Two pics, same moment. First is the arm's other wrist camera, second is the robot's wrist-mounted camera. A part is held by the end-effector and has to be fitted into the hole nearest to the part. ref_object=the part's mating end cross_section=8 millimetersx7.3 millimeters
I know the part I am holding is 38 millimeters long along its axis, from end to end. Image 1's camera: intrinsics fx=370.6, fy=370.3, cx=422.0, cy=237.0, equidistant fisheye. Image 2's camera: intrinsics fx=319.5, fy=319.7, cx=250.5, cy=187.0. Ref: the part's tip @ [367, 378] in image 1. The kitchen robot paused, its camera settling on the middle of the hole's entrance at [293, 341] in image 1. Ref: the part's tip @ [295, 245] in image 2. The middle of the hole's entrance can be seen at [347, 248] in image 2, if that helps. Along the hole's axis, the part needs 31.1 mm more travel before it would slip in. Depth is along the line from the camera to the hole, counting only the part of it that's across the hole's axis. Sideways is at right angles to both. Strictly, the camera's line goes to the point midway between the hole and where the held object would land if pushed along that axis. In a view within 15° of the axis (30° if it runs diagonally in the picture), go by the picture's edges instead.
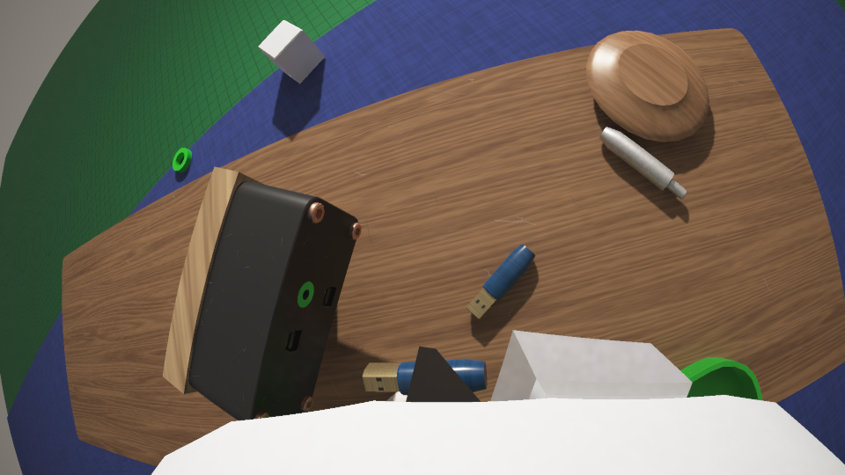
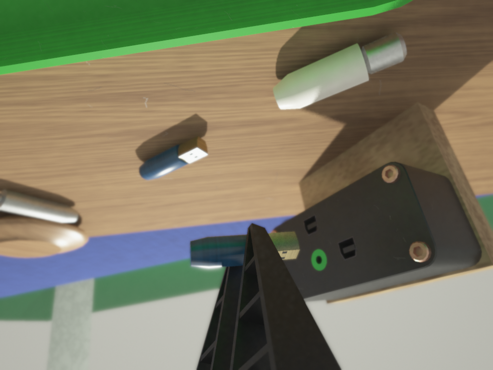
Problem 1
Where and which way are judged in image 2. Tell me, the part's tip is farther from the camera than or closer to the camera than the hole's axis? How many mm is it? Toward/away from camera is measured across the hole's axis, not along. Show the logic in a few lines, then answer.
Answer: Image 2: tip at [295, 245], hole at [347, 248]
Image 1: tip at [367, 378], hole at [293, 341]
Let g be the gap along the axis, d the offset away from image 2's camera, and s the offset downward in image 2
s ≈ -0.5 mm
In image 2 it looks 18.6 mm out along the axis: 0.64 g + 0.77 d = 18.6
In image 1 it looks 26.9 mm out along the axis: 0.86 g + 0.01 d - 0.52 s = 26.9
Solving: g = 31.0 mm, d = -1.6 mm
Answer: Closer, 1.6 mm

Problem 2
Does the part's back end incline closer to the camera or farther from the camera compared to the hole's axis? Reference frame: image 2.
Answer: Farther

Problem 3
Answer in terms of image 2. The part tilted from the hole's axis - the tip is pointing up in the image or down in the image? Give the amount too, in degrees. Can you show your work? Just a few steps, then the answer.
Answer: Tip at [295, 245]
30 mm back along its center line: [215, 251]
If it were straight, that would be at [225, 243]
The difference has a component of 9.0 px down in the image
At about 3.04 px/mm, that's 9.0 / 3.04 = 3.0 mm
Its back end leans asin(3.0 / 30) = 6° that way, so its tip points up in the image
Answer: Up, 6 deg

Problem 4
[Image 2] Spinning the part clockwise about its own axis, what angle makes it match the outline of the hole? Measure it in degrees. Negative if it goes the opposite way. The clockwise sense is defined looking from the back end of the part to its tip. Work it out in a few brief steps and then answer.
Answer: Across its tip, its midline runs from [292, 238] to [298, 254]
Matched to the hole, that would run from [293, 236] to [297, 255]
So it's rolled about 20° counterclockwise
Answer: 20

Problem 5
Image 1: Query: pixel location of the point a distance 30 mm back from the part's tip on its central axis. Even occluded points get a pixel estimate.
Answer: [458, 376]

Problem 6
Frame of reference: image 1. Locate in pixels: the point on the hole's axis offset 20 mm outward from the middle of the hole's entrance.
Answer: [339, 362]

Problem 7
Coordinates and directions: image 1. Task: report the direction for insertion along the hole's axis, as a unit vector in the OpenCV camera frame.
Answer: [-0.92, -0.24, 0.30]

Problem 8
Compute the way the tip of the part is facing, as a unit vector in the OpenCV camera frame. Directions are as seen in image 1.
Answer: [-0.97, 0.12, 0.23]

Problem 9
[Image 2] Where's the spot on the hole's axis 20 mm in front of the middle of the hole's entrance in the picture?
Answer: [314, 247]

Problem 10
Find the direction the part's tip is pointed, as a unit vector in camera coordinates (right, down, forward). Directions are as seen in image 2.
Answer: [0.97, -0.03, 0.24]

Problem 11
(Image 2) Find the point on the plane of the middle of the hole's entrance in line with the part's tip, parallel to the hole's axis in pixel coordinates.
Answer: [350, 247]

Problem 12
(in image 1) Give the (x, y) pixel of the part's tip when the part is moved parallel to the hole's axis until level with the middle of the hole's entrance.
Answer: [292, 345]
